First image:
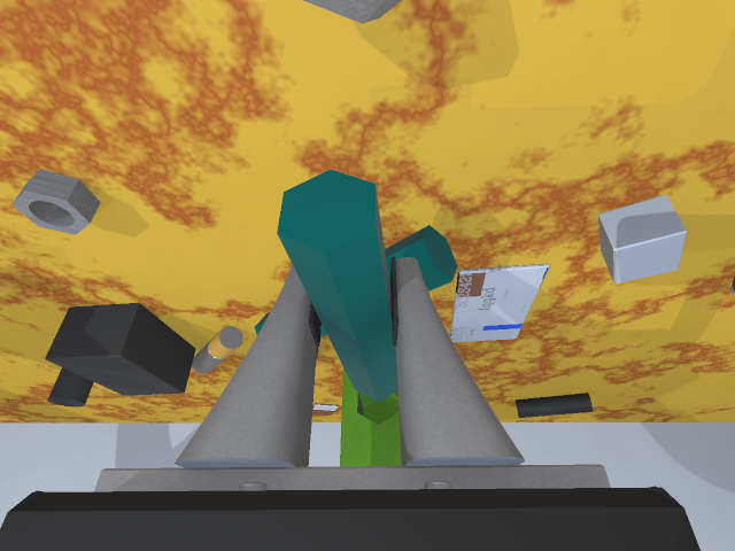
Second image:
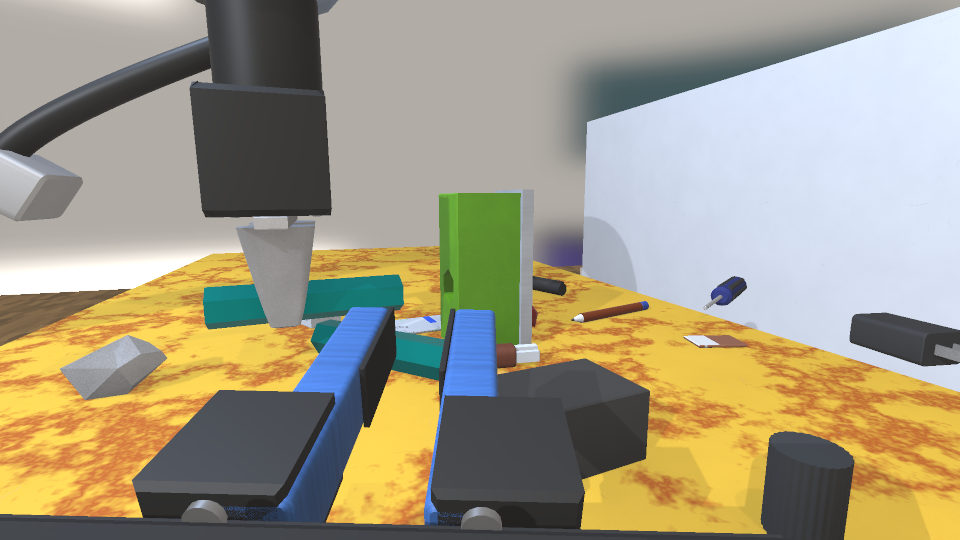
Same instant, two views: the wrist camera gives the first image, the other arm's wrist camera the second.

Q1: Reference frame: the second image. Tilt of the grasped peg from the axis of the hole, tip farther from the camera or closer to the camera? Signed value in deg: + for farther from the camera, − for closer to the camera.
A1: 3
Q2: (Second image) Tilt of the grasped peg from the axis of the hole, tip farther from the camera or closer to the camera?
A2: Farther
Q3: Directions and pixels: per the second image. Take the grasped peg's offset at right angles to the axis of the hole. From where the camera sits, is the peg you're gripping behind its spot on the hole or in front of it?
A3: Behind
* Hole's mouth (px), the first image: (378, 400)
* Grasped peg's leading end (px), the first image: (378, 375)
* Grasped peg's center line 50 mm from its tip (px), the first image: (363, 326)
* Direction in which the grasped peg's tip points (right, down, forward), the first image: [0.12, 0.54, 0.83]
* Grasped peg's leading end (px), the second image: (399, 292)
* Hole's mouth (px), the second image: (448, 286)
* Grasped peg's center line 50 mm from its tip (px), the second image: (318, 299)
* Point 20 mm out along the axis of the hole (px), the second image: (419, 288)
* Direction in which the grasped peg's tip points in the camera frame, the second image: [0.90, -0.06, 0.42]
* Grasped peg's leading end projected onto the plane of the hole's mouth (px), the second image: (447, 288)
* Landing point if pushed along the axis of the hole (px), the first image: (381, 396)
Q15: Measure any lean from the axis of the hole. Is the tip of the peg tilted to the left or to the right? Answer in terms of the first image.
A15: The tip is tilted to the right.
